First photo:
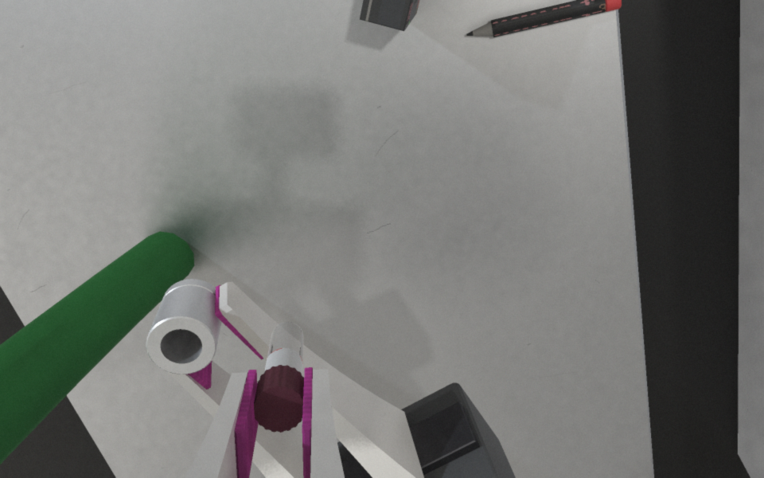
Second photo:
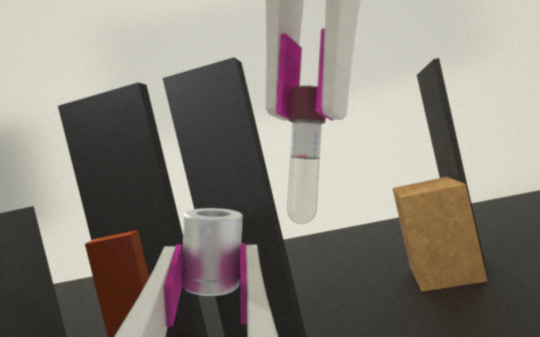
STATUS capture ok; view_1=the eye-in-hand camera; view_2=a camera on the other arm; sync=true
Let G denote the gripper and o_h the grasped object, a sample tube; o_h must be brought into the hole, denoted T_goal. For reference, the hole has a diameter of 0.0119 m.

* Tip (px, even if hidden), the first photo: [288, 331]
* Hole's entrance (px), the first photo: [181, 346]
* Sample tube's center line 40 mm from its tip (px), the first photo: [280, 401]
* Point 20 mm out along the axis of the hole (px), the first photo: [169, 387]
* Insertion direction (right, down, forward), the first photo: [-0.15, -0.38, 0.91]
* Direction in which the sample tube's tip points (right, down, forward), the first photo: [-0.11, -0.26, 0.96]
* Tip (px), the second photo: [300, 223]
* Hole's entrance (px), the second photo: [213, 213]
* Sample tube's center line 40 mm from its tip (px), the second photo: [308, 100]
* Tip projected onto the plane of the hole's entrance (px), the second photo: [300, 224]
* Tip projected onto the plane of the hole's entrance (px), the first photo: [288, 331]
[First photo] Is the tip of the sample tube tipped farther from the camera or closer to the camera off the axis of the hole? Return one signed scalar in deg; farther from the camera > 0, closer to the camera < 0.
7
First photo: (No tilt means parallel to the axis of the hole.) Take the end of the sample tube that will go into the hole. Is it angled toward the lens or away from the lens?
Away from the lens
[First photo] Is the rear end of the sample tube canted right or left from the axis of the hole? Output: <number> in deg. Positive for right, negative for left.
-4
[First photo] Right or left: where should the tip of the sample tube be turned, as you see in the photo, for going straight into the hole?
left
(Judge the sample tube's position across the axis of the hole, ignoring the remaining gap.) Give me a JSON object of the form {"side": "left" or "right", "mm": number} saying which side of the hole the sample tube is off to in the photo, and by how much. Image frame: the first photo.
{"side": "right", "mm": 30.2}
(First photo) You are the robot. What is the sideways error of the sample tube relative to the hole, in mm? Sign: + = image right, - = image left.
+30.2 mm
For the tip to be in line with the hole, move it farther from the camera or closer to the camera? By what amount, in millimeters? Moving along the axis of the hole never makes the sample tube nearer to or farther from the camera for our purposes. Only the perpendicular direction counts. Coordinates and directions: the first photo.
Farther, 9.1 mm
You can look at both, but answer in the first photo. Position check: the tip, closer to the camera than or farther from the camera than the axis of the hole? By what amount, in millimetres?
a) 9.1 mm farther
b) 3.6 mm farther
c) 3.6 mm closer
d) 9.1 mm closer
d
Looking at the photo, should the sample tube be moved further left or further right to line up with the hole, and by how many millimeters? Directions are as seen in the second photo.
Further left, 29.2 mm
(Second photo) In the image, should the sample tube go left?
Yes
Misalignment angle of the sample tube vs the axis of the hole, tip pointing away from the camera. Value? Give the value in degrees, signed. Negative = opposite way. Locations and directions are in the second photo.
-8
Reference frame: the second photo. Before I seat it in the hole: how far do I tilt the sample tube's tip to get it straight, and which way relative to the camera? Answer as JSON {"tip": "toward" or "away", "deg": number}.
{"tip": "away", "deg": 8}
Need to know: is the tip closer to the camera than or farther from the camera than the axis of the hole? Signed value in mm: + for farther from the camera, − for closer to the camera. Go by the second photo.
-12.0
